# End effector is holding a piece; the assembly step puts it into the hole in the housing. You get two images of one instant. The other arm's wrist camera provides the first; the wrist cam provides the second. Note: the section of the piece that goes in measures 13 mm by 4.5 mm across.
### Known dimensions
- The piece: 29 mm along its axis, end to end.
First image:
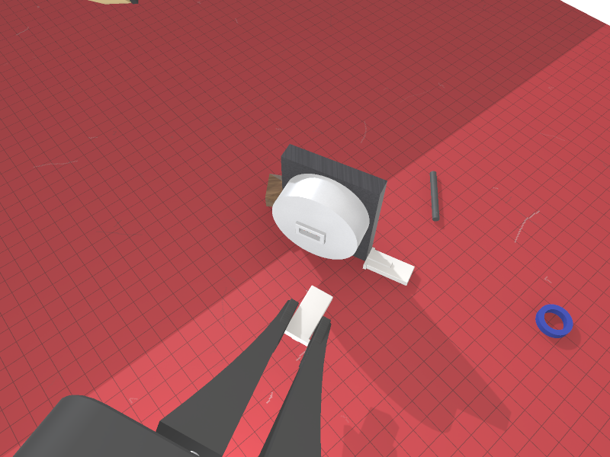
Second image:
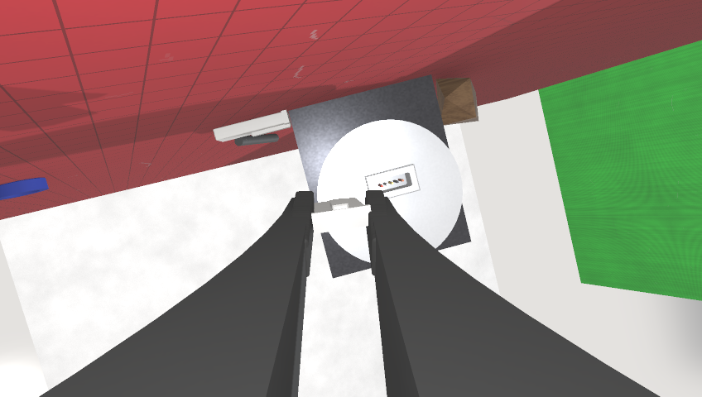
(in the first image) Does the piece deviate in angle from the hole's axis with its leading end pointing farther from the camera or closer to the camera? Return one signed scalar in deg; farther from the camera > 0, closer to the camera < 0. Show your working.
If it were straight, the piece would be seen about 65° from end-on
It's seen about 65° from end-on
Its tail end leans 65 - 65 = 0°
Answer: 0
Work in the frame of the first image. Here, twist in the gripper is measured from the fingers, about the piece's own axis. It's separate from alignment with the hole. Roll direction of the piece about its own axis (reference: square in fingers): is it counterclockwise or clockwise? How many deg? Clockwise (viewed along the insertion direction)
7 degrees counterclockwise
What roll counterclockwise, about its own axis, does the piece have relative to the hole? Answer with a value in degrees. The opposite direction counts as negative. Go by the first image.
-6
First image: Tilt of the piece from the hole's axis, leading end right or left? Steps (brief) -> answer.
Leading end at (322, 292)
20 mm back along its center line: (304, 322)
If it were straight, that would be at (305, 323)
The difference has a component of 1.6 px left
At about 1.95 px/mm, that's 1.6 / 1.95 = 0.8 mm
Its tail end leans asin(0.8 / 20) = 2° that way, so its leading end points right
Answer: right
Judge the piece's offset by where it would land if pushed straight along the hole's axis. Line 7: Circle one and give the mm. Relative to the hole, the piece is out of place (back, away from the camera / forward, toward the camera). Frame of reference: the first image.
Forward, toward the camera, 5.3 mm
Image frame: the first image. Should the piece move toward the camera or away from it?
away
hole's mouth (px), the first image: (309, 234)
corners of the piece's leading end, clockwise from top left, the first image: (311, 284), (333, 296), (332, 300), (310, 288)
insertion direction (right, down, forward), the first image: [0.45, -0.74, 0.50]
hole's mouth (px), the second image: (393, 183)
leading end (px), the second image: (335, 207)
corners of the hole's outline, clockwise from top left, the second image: (373, 181), (409, 172), (412, 185), (376, 194)
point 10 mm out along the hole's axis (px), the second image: (396, 184)
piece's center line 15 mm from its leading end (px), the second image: (338, 212)
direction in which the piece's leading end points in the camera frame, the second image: [-0.09, -0.08, 0.99]
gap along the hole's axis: 30.1 mm
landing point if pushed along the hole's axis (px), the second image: (333, 199)
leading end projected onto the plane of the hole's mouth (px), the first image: (345, 249)
